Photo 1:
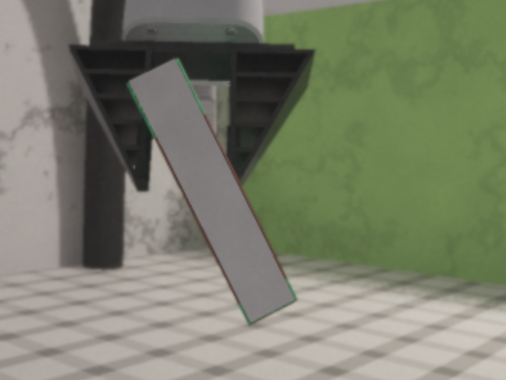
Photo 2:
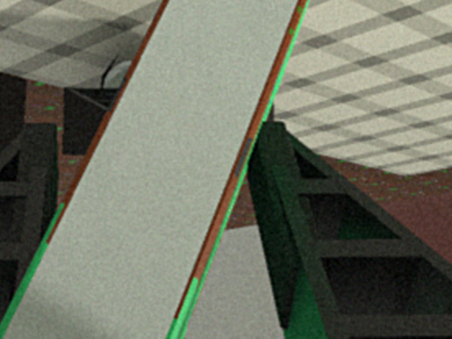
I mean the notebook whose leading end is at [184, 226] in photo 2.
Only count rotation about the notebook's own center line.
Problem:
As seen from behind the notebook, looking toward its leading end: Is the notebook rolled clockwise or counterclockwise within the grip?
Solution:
Clockwise
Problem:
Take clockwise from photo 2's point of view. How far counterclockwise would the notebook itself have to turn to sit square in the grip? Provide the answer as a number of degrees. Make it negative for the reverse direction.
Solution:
28
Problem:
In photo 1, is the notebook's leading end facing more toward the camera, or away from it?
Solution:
Toward
